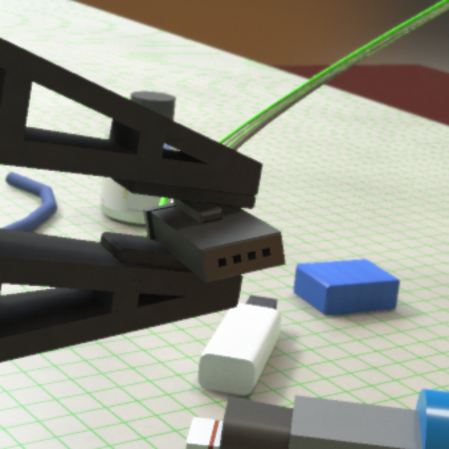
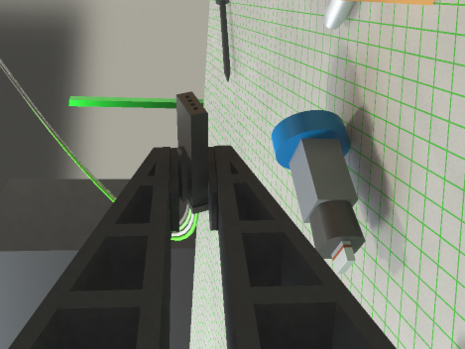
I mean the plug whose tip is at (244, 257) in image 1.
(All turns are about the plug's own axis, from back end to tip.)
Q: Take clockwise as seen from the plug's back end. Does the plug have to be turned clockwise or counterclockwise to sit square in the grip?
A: counterclockwise
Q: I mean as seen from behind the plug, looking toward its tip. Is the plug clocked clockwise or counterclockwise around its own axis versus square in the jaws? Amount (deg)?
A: clockwise, 19.1°
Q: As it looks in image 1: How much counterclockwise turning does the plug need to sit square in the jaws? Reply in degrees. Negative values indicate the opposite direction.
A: -19.1
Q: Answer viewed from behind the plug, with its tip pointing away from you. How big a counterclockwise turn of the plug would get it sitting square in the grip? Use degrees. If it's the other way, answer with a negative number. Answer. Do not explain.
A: 19.1
